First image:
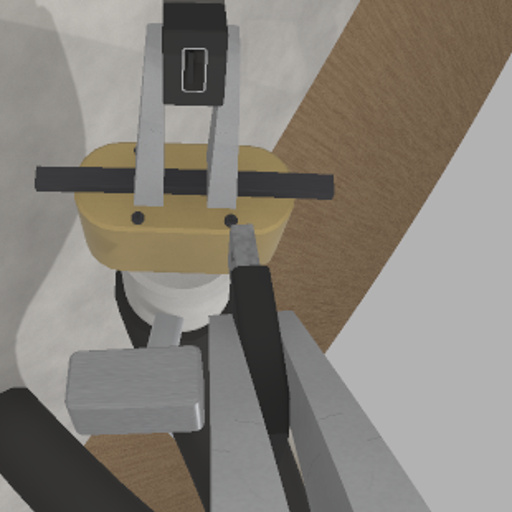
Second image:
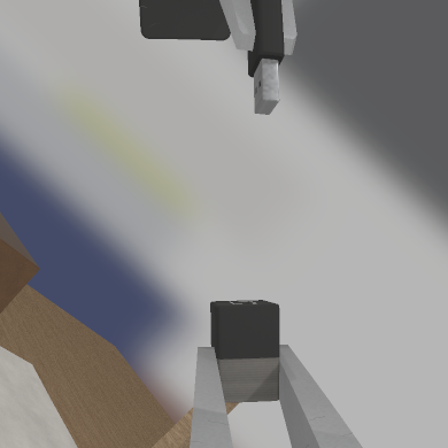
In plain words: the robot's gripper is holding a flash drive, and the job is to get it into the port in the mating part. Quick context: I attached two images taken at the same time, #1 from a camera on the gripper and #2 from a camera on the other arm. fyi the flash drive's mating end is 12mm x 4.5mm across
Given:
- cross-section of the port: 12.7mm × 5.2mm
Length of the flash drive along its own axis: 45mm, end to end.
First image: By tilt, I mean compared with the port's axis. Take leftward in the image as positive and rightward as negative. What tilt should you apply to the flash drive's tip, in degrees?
-5°

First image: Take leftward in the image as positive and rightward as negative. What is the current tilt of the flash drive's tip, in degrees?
5°

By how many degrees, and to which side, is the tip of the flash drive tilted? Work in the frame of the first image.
5° to the left

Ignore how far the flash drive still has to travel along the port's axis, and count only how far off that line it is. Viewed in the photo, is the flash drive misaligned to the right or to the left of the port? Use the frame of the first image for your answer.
Right

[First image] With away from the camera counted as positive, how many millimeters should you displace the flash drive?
-4.8 mm
